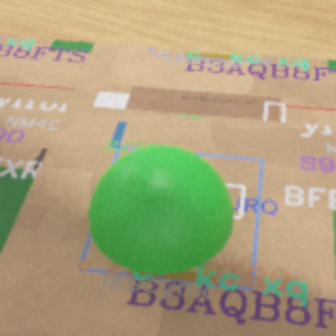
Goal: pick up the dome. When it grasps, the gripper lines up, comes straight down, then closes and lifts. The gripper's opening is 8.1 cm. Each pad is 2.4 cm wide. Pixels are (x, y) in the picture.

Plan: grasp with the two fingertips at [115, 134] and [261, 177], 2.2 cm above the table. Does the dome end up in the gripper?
No.
